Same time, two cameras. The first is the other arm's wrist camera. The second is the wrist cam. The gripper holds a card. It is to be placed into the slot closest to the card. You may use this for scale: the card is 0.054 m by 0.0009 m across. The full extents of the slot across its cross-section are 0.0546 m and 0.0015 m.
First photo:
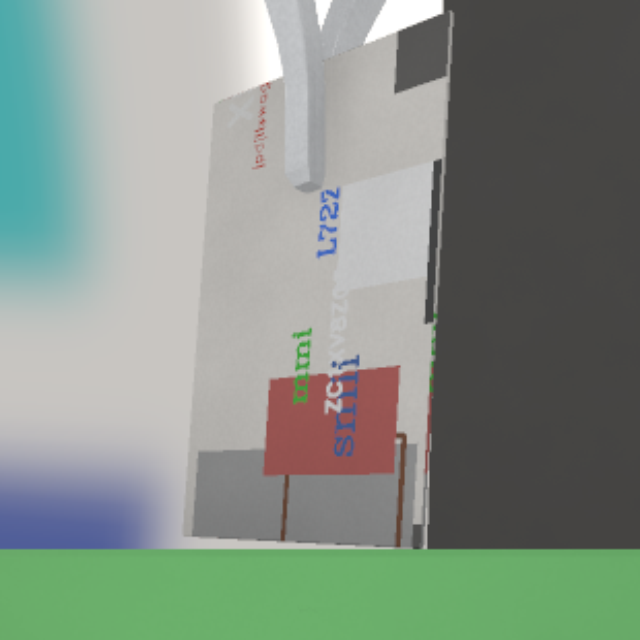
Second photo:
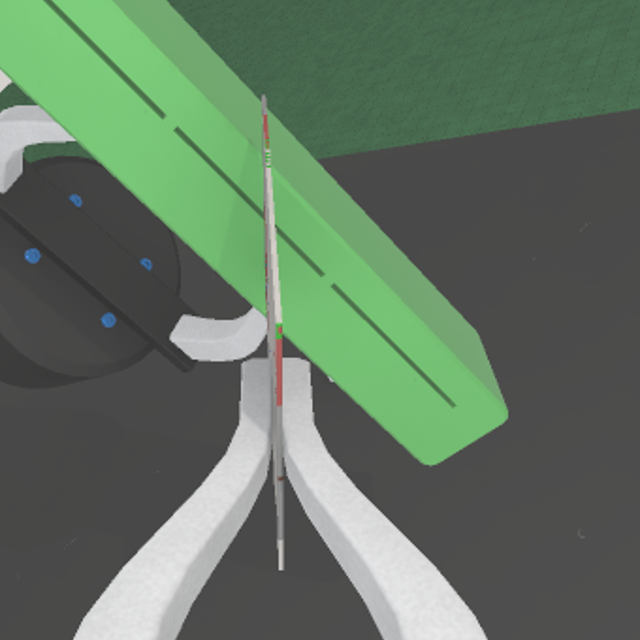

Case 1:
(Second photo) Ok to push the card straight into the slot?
Not yet. Swing the card's tail end 3 degrees toward the camera, pivoting on its tip. Twist it 41 degrees counterclockwise, as seen from its tail end. Shift the card 3.0 mm left and 2.8 mm away from the camera. Then slide it straight in.
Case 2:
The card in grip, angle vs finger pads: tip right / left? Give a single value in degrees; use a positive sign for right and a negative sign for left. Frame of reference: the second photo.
-2
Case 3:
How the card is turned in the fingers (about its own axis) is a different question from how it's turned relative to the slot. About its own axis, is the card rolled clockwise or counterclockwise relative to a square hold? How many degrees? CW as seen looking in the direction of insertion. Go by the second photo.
0 degrees
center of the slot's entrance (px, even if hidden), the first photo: [289, 551]
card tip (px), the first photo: [289, 542]
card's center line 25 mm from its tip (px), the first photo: [298, 399]
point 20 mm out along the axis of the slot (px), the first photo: [289, 434]
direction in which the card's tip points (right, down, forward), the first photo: [-0.07, 1.00, -0.07]
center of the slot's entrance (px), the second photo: [252, 205]
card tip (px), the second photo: [265, 198]
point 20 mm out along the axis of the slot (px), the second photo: [251, 243]
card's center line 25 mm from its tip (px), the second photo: [268, 253]
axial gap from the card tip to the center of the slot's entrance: 1.8 mm
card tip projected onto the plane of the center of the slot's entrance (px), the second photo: [265, 195]
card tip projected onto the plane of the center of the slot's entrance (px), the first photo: [289, 552]
